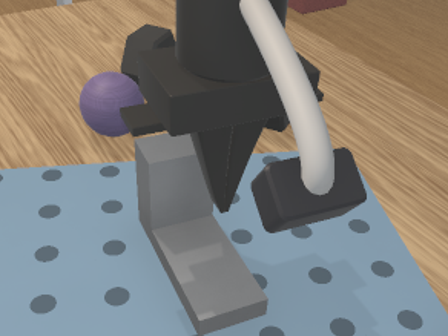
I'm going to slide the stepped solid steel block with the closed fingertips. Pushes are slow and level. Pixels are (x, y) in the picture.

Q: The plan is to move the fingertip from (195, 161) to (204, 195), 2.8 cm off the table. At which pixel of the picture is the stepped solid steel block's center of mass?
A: (186, 217)

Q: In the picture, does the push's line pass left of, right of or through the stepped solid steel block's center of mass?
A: Right of it

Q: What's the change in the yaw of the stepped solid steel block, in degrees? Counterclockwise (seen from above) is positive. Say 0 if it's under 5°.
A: -6
